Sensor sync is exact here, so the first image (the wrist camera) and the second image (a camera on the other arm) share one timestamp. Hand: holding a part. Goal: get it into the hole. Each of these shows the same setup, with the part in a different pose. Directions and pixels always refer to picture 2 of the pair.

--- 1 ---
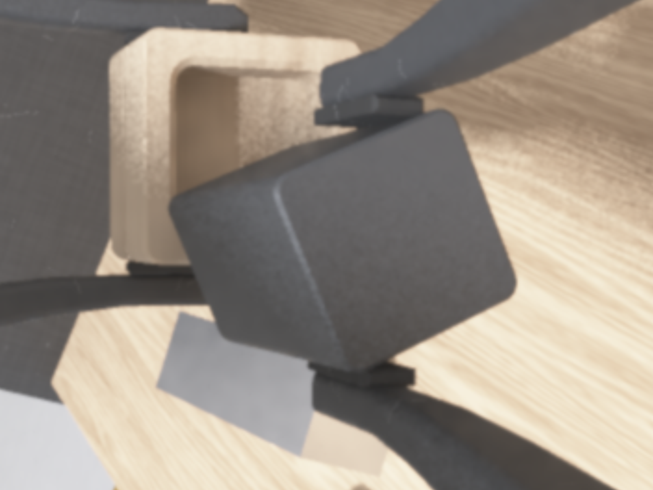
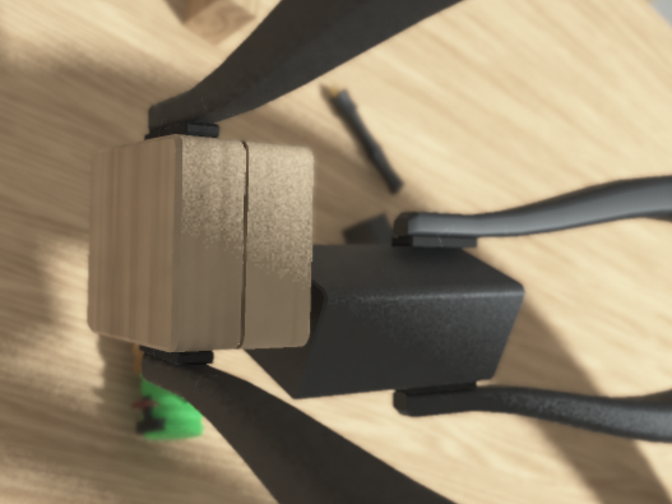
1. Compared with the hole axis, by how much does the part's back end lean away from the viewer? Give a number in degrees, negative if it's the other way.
-0.7

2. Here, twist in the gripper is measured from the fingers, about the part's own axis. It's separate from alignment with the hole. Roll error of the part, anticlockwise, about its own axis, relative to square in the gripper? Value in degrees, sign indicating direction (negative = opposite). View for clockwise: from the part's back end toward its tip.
24.5

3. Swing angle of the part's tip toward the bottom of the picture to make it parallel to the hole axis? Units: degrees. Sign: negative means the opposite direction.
-1.1
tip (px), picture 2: (277, 320)
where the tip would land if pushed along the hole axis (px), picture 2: (255, 320)
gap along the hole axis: 5 mm

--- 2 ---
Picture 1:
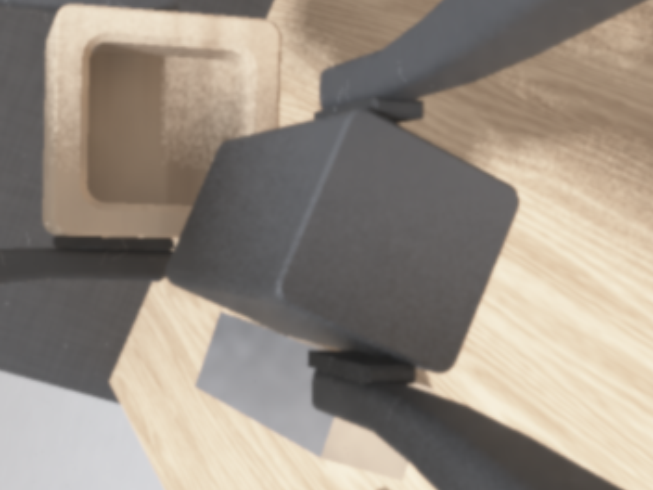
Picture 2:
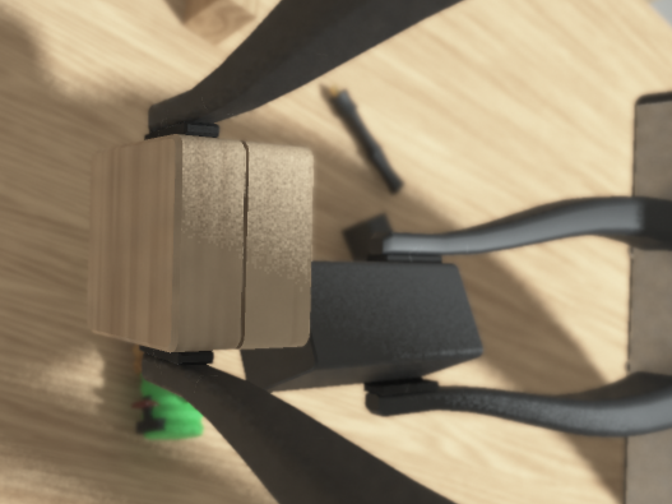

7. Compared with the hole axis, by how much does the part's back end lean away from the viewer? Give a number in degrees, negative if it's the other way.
4.6

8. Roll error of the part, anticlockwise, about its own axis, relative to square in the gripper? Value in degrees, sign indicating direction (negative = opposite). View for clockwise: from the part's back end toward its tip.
-22.7

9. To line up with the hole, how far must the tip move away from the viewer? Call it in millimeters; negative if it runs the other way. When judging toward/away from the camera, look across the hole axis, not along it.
-12
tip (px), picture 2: (268, 328)
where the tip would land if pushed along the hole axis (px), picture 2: (218, 330)
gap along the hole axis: 11 mm

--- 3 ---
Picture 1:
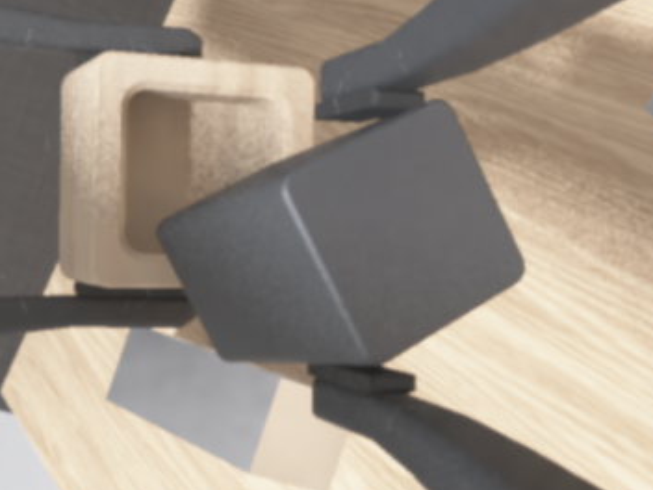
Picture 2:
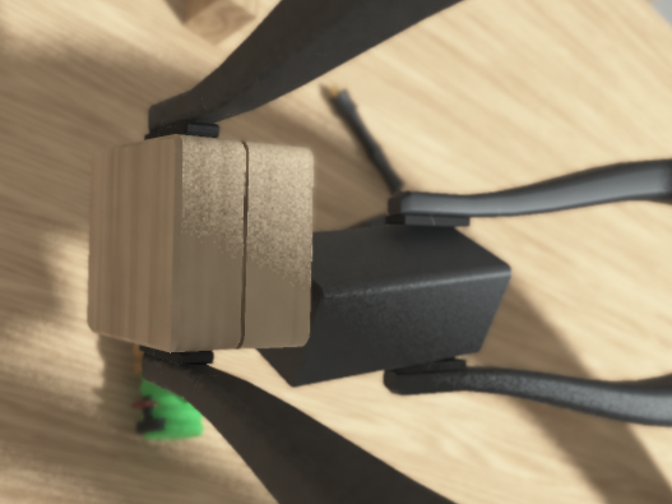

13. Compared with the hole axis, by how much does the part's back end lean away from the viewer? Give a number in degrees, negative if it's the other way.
0.0

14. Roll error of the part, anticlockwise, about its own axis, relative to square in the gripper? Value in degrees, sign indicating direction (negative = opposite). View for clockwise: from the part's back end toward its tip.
28.0

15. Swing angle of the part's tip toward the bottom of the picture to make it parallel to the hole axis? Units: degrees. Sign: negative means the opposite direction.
-5.3

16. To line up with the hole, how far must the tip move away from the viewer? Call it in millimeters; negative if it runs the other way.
-5
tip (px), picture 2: (274, 310)
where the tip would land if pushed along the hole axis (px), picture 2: (239, 311)
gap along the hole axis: 7 mm

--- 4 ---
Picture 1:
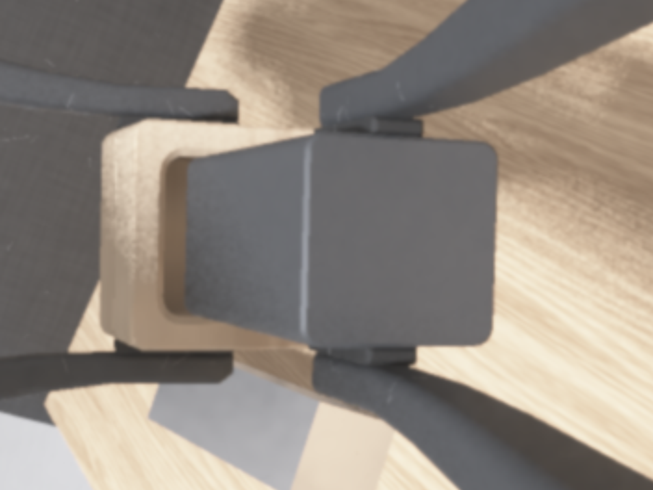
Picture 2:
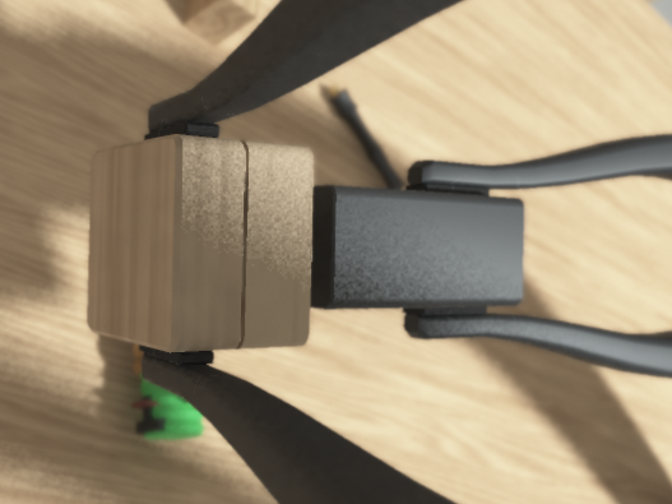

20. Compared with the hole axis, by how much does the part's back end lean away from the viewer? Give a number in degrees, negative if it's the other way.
0.0

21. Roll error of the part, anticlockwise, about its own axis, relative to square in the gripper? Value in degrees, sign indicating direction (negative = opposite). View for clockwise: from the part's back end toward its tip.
0.0

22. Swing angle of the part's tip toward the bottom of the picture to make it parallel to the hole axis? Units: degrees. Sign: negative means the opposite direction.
0.0

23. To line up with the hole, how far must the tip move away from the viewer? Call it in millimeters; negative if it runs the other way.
0
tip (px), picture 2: (294, 246)
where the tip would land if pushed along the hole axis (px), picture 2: (255, 245)
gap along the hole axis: 8 mm

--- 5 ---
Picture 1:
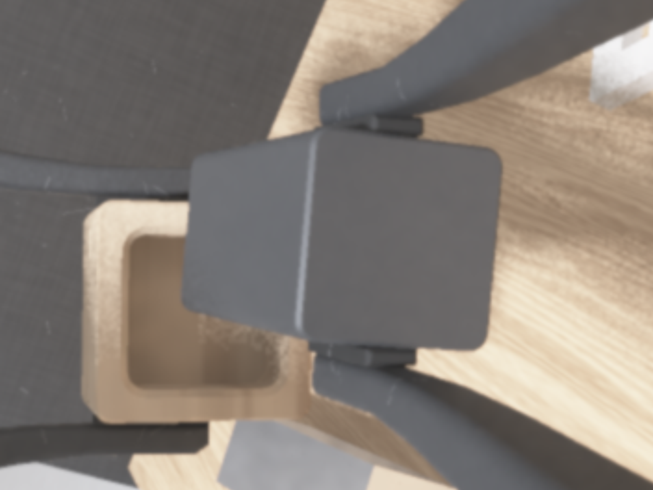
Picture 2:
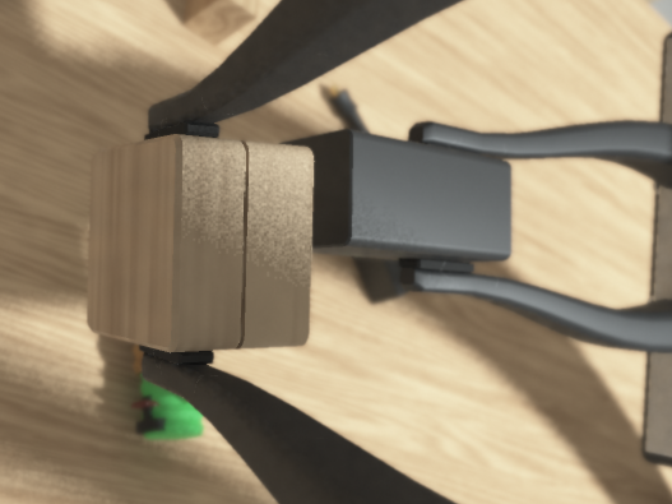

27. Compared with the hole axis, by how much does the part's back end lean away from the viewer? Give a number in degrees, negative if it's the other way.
5.1

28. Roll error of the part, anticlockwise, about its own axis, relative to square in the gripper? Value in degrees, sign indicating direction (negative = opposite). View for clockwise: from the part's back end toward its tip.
-3.7

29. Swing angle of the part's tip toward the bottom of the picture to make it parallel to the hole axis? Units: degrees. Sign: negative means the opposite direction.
2.9

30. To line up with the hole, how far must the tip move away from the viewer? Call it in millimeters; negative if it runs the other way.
-5
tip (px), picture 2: (308, 191)
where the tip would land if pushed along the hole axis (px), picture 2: (241, 187)
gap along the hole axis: 15 mm

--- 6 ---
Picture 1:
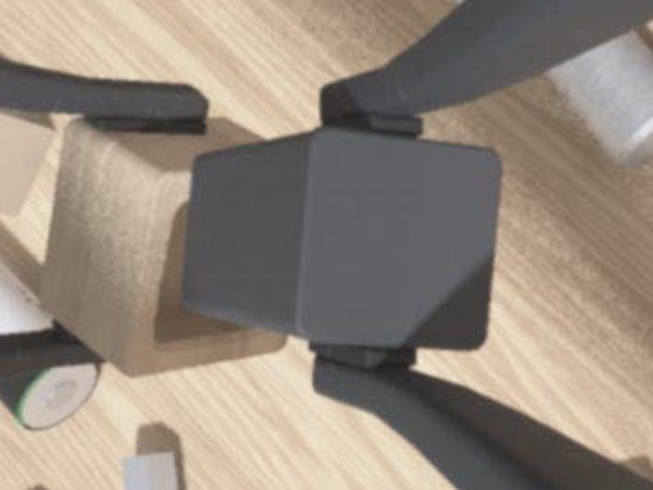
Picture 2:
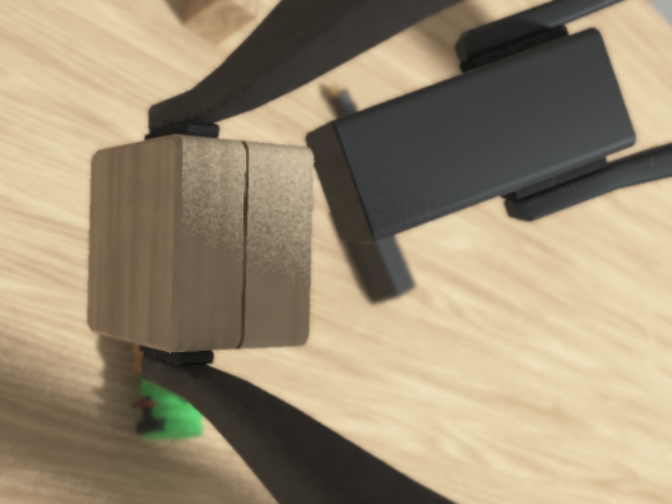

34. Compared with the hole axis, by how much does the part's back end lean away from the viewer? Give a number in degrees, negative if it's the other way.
-24.2

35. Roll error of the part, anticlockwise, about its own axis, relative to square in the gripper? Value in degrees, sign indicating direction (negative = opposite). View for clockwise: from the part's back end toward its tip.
-3.8

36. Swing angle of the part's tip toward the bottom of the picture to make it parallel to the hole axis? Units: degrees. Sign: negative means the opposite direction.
-22.5

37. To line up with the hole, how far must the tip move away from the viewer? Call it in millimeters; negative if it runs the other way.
6
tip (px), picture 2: (336, 185)
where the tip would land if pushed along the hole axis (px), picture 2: (279, 181)
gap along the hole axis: 12 mm
